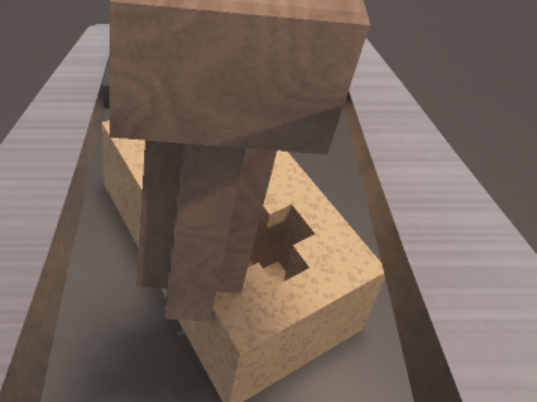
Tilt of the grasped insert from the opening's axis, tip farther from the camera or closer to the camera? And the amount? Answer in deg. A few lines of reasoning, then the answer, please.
Tip at (189, 270)
50 mm back along its center line: (213, 112)
If it were straight, that would be at (206, 106)
The difference has a component of 5.2 px closer to the camera
At about 4.13 px/mm, that's 5.2 / 4.13 = 1.3 mm
Its top leans asin(1.3 / 50) = 1° that way, so its tip points farther from the camera
Final answer: farther, 1°
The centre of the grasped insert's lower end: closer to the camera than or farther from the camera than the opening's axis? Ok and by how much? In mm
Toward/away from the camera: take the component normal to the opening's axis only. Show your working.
Tip at (189, 270), opening at (264, 237)
Gap along the axis ≈ 0.6 mm
Pushed straight in, it lands at (189, 271)
Its miss has a component of 47.1 px closer to the camera
Scale that way ≈ 3.88 px/mm
Offset = 47.1 / 3.88 = 12.1 mm
Final answer: closer, 12.1 mm
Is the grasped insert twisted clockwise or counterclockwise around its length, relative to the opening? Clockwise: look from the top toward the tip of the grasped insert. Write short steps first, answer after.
Across its tip, its midline runs from (138, 266) to (240, 273)
Matched to the opening, that would run from (143, 292) to (233, 249)
So it's rolled about 31° clockwise
Final answer: clockwise
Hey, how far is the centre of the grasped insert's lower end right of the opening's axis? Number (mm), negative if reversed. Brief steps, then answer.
Tip at (189, 270), opening at (264, 237)
Gap along the axis ≈ 0.6 mm
Pushed straight in, it lands at (189, 271)
Its miss has a component of 68.2 px left
Scale that way ≈ 4.43 px/mm
Offset = 68.2 / 4.43 = 15.4 mm
Final answer: -15.4
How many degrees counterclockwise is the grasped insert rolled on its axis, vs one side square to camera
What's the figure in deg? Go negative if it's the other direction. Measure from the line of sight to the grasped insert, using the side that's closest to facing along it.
6
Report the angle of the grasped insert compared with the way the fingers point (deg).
80°
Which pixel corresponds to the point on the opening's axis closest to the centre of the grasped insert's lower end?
(264, 235)
